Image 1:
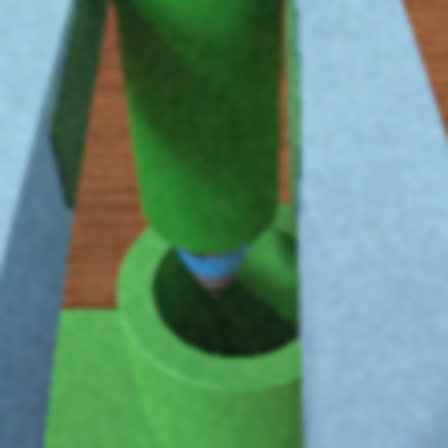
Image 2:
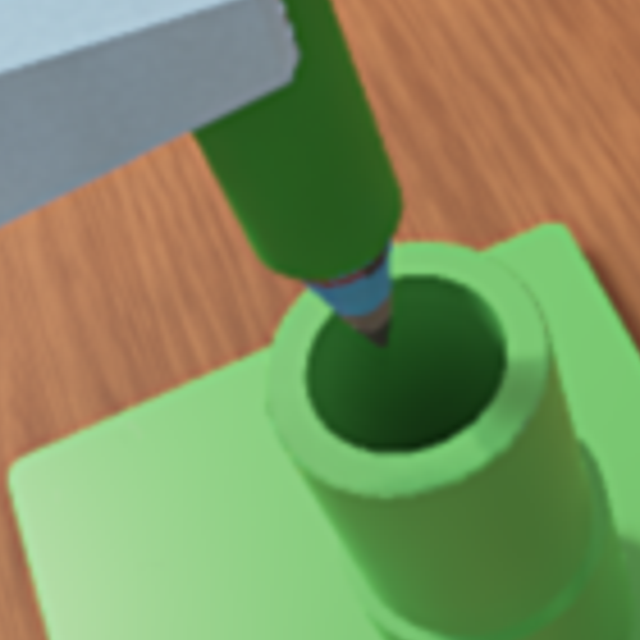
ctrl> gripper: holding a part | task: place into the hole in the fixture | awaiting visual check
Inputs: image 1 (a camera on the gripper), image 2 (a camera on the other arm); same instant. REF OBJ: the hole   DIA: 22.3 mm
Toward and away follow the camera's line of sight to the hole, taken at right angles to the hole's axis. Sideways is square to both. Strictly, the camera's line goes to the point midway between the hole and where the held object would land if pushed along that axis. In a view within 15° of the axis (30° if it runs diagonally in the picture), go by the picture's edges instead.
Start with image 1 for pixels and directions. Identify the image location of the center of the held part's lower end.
(216, 293)
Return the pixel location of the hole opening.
(237, 287)
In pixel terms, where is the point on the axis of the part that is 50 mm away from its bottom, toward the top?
(201, 54)
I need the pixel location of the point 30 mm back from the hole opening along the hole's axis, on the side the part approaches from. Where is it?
(233, 165)
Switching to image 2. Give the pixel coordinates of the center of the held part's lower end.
(382, 341)
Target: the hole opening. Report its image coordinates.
(405, 361)
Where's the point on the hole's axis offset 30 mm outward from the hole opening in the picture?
(337, 200)
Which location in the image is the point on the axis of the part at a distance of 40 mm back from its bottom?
(279, 111)
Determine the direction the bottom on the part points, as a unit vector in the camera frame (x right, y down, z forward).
[0.13, 0.56, 0.82]
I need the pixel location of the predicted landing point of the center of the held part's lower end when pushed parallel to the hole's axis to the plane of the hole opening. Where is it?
(384, 347)
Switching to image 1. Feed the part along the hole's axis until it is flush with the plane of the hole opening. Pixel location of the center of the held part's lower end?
(217, 297)
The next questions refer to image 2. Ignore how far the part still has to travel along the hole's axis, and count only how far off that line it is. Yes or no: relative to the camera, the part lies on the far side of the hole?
Yes
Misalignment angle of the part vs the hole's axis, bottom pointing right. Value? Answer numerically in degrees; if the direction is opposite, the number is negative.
0
